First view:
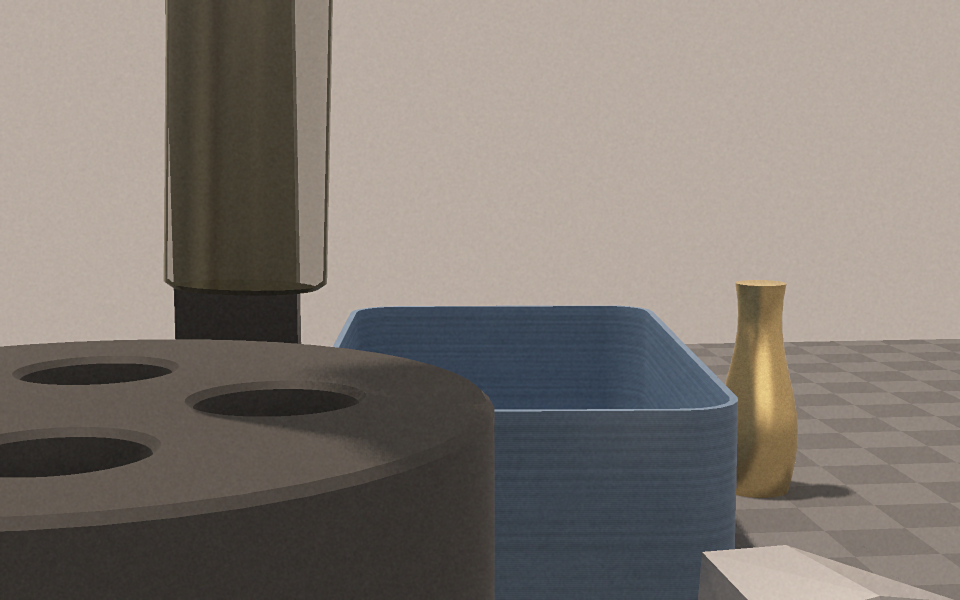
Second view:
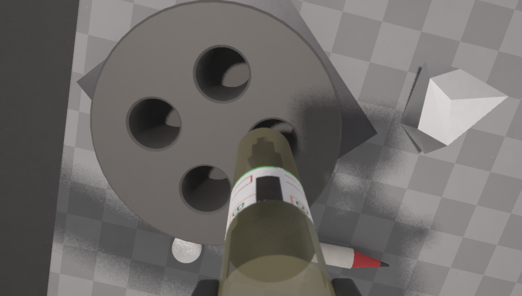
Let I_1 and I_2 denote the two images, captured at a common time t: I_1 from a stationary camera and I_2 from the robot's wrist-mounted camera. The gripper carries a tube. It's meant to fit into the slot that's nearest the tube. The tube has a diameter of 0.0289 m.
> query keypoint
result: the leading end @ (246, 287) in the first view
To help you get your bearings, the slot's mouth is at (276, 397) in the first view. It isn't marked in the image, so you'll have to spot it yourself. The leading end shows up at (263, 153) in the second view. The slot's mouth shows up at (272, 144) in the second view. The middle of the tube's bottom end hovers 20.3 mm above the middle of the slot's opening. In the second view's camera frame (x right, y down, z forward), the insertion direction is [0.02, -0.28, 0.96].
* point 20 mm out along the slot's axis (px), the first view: (274, 288)
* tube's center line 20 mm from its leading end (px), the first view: (247, 175)
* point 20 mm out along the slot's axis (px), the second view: (273, 154)
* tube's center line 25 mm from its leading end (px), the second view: (265, 168)
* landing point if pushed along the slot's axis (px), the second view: (264, 143)
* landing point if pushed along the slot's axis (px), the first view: (248, 398)

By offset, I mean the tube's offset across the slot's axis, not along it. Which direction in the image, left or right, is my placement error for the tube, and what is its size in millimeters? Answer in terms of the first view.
Left, 5.0 mm
